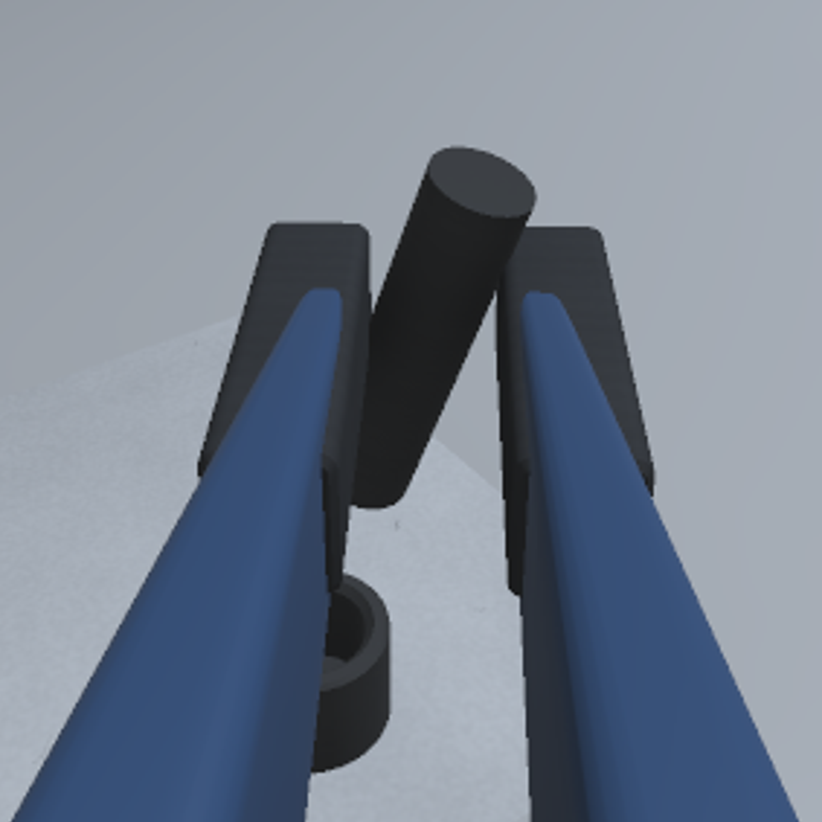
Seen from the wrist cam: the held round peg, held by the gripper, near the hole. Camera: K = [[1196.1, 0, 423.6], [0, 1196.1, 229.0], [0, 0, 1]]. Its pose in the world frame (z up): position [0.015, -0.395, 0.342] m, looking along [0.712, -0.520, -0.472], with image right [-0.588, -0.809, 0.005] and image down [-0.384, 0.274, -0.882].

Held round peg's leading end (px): (363, 471)
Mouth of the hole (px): (308, 623)
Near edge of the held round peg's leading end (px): (363, 508)
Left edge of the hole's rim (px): (251, 627)
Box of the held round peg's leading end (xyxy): [317, 435, 408, 509]
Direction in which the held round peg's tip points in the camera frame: [-0.30, 0.77, 0.56]
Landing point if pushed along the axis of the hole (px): (365, 574)
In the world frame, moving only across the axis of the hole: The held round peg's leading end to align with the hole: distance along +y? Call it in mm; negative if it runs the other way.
7.3
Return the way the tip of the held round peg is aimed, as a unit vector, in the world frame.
[0.28, 0.16, -0.95]
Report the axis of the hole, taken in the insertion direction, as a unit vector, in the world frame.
[0.00, 0.00, -1.00]
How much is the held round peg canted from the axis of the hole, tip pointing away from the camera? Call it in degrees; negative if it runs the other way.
10
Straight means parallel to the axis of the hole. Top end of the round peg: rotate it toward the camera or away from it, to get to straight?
Away
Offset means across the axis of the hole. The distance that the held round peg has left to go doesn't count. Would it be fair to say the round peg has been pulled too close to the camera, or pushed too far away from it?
pushed
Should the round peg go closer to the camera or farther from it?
Closer
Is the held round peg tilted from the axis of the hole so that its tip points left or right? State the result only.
Left
